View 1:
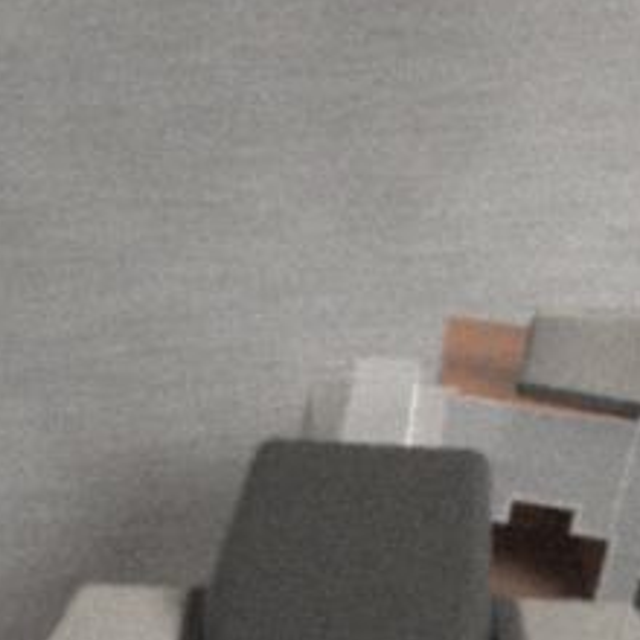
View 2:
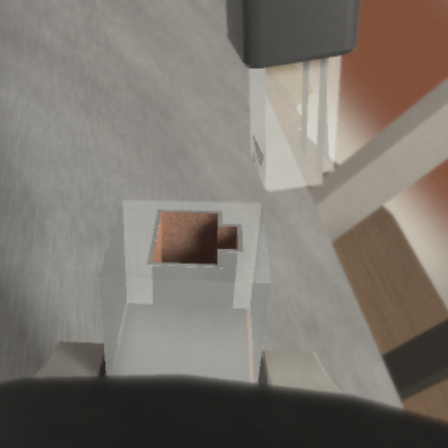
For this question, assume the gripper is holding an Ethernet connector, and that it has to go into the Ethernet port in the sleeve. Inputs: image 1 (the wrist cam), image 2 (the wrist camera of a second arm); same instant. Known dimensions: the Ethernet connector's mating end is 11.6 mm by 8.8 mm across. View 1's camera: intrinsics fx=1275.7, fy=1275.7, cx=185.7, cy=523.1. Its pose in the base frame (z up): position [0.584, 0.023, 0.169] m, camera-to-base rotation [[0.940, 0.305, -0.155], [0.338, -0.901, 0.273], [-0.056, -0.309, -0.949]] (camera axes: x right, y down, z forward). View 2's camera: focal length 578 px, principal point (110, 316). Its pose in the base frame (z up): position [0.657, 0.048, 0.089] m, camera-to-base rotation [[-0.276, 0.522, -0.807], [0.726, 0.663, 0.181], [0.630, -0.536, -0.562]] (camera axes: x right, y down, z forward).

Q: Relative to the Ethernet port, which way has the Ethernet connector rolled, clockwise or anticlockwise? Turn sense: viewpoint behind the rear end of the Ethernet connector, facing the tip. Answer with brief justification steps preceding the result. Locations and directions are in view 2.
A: Across its tip, its midline runs from (249, 175) to (319, 165)
Matched to the Ethernet port, that would run from (249, 173) to (320, 167)
So it's rolled about 7° anticlockwise
Answer: Anticlockwise

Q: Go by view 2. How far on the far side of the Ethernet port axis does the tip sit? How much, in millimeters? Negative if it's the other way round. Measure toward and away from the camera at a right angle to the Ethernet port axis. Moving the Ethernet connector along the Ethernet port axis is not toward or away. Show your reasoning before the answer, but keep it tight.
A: View 2: tip at (284, 170), Ethernet port at (187, 236)
View 1: tip at (384, 419), Ethernet port at (529, 563)
Let g be the gap along the axis, d the offset away from view 2's camera, and s the offset to the right in view 2
s ≈ 10.8 mm
In view 2 it looks 8.6 mm out along the axis: 0.87 g + 0.48 d - 0.04 s = 8.6
In view 1 it looks -10.3 mm across the axis (right is positive): -0.94 d + 0.34 s = -10.3
Solving: g = 2.2 mm, d = 14.9 mm
Answer: 14.9
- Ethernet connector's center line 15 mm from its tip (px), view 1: (368, 510)
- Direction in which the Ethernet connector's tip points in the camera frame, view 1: [0.20, -0.51, 0.84]
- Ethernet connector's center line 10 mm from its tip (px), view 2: (285, 91)
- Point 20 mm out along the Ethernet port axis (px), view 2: (193, 49)
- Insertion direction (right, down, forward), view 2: [0.05, 0.80, 0.60]
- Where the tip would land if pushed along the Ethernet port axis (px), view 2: (282, 185)
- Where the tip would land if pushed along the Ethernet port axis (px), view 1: (385, 410)
